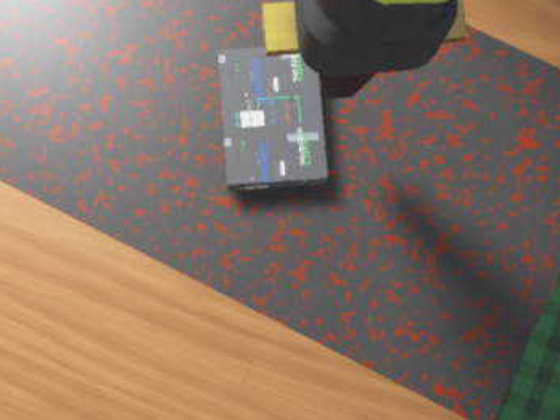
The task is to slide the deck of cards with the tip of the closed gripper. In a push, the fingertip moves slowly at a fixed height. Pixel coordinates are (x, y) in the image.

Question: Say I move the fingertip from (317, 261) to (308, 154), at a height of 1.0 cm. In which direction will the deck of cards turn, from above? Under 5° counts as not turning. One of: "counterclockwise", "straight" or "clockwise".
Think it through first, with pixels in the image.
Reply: In the image, it goes mostly up.
The center of mass is at (271, 117).
The push's line passes right of the center of mass.
Pushing up, right of the center of mass, turns it counterclockwise.
Answer: counterclockwise
